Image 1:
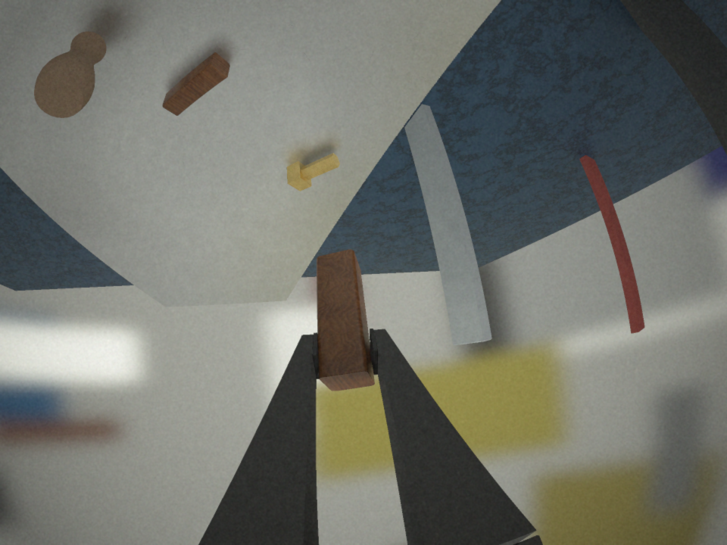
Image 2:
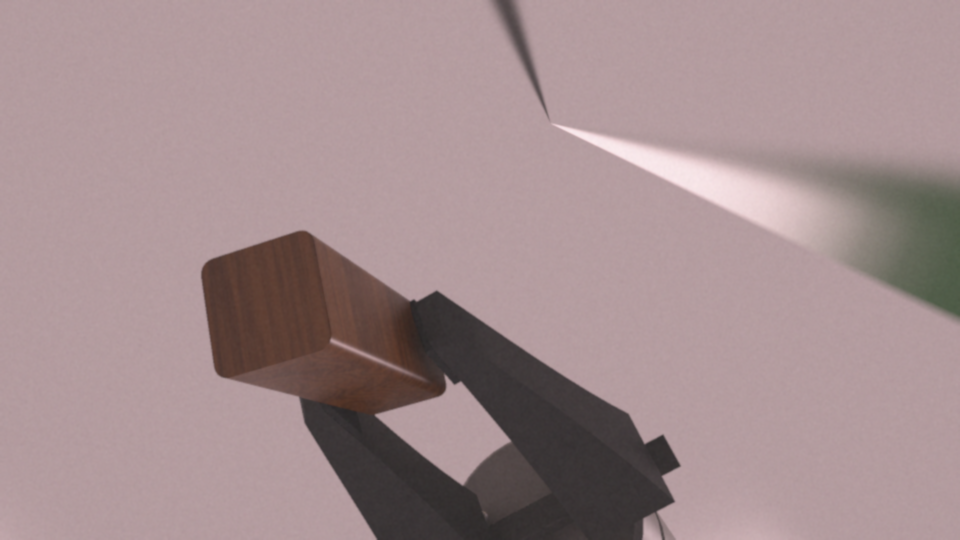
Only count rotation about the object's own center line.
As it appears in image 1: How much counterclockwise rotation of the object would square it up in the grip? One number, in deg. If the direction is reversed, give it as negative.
-13
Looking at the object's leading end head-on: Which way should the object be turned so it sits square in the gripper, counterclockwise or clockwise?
Counterclockwise
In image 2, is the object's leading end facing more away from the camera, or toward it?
Toward
